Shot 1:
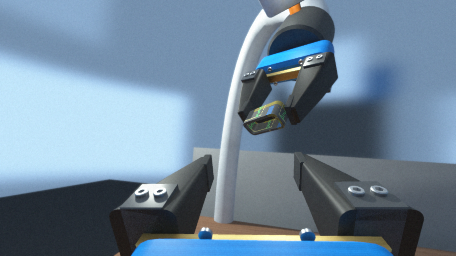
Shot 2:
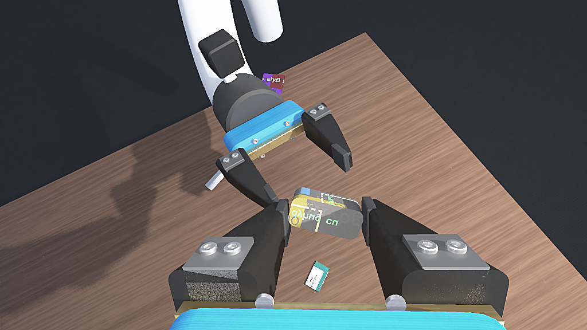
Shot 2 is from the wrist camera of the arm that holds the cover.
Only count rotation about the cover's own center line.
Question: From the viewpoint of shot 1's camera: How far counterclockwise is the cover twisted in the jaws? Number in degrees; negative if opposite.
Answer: 16.0
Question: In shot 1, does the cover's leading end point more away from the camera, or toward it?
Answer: Toward
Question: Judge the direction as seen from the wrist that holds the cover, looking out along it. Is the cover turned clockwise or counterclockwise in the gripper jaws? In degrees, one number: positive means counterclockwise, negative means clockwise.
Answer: -16.0
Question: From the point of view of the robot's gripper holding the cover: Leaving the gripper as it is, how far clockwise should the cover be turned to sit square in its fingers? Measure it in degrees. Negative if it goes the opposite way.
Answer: -16.0
